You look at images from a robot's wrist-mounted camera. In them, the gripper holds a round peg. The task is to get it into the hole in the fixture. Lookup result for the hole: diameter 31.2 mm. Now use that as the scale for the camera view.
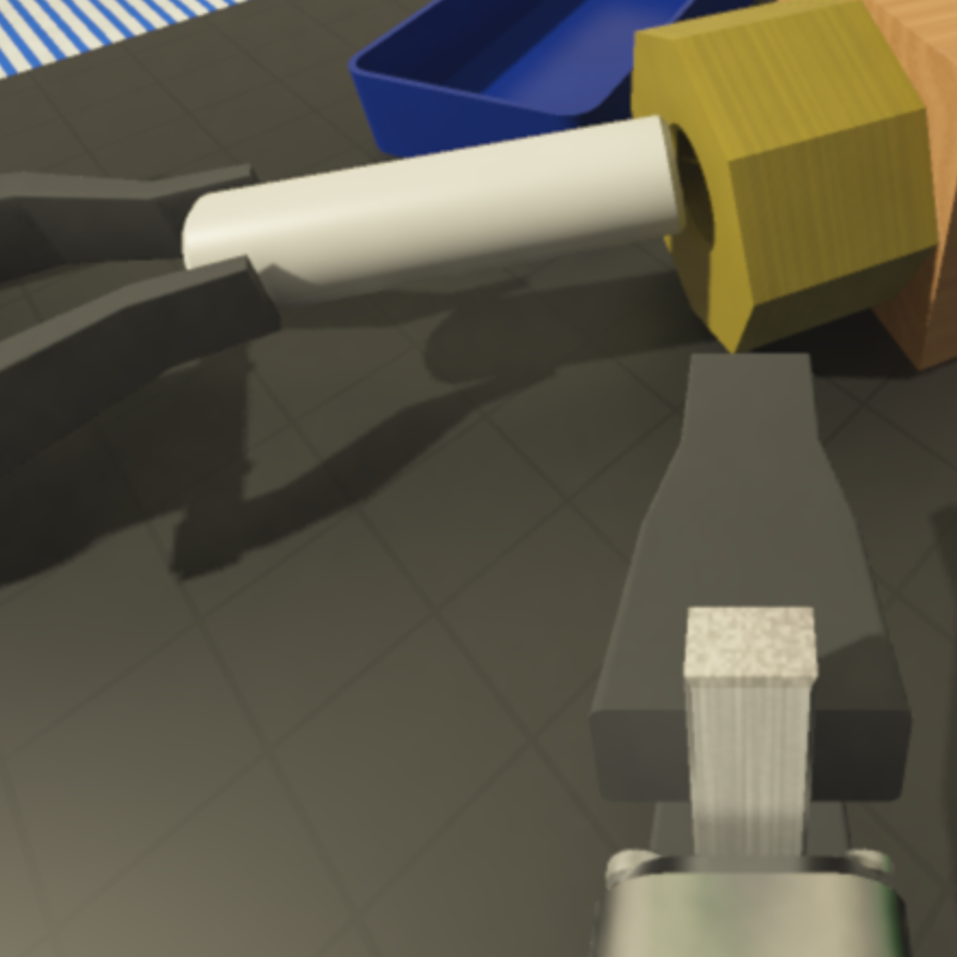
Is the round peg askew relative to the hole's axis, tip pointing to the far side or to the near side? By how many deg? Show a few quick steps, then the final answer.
If it were straight, the round peg would be seen about 76° from end-on
It's seen about 89° from end-on
Its rear end leans 89 - 76 = 13° to the far side, so its tip points to the near side
Answer: 13° to the near side
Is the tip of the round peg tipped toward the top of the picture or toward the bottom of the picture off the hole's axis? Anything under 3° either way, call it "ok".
down
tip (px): (676, 173)
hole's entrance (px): (689, 188)
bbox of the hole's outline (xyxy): [668, 130, 712, 246]
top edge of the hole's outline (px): (673, 131)
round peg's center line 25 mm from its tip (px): (578, 191)
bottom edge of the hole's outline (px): (705, 246)
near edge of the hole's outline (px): (705, 185)
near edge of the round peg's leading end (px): (677, 171)
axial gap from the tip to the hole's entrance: 3.2 mm
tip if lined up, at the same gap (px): (677, 192)
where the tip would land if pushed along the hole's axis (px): (688, 170)
